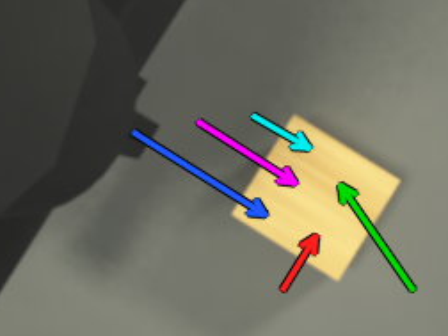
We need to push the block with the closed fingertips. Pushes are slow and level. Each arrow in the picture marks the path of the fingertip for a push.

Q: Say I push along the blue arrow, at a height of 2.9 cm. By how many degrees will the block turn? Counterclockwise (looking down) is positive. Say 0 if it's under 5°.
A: 13
